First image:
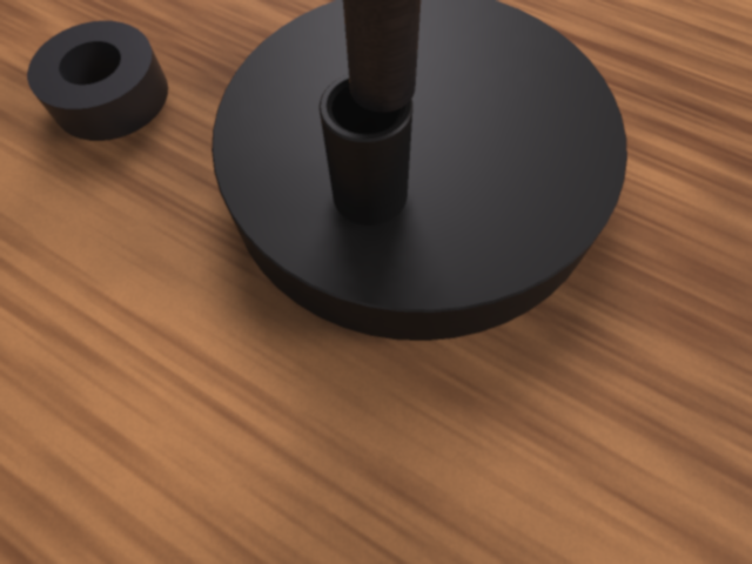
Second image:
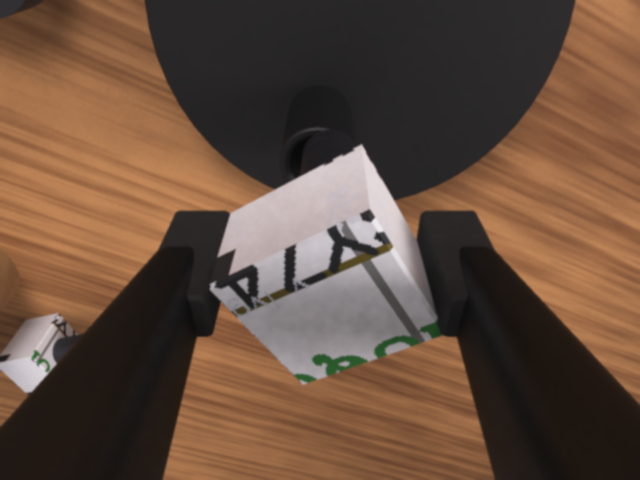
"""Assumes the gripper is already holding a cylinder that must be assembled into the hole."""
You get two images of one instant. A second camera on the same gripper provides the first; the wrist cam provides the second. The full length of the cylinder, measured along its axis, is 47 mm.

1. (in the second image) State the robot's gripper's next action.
Shift the cylinder 0.0027 m left and 0.0030 m away from the camera. Then guide it straight in.
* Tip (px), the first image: x=382, y=87
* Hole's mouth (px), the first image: x=365, y=103
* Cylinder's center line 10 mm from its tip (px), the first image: x=382, y=41
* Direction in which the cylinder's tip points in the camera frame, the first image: [0.02, 0.44, 0.90]
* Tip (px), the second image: x=330, y=156
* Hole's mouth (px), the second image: x=317, y=165
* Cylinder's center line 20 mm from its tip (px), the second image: x=330, y=205
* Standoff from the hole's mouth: 0.0014 m
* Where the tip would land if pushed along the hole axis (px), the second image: x=330, y=153
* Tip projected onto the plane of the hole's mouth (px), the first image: x=382, y=92
